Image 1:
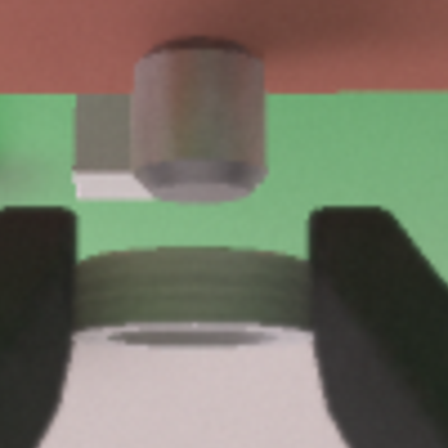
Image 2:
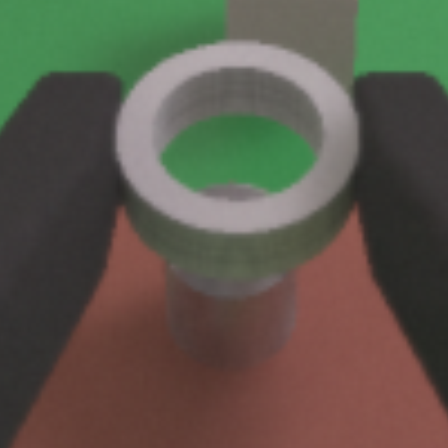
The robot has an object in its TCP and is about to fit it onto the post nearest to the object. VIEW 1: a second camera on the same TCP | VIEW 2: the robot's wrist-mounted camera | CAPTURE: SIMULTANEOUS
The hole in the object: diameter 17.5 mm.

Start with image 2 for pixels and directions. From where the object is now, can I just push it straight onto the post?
Yes. It's lined up and straight, so guide it straight on.
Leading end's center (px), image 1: (193, 266)
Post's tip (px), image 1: (199, 193)
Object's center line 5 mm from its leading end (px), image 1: (193, 317)
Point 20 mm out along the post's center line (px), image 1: (200, 399)
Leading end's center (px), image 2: (237, 178)
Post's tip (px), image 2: (231, 225)
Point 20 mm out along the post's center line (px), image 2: (229, 87)
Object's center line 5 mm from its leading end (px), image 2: (237, 143)
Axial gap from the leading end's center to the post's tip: 7.4 mm
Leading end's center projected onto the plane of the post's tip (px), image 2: (238, 227)
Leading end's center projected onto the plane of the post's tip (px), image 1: (192, 193)
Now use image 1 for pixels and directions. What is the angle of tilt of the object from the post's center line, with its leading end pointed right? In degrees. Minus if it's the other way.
0
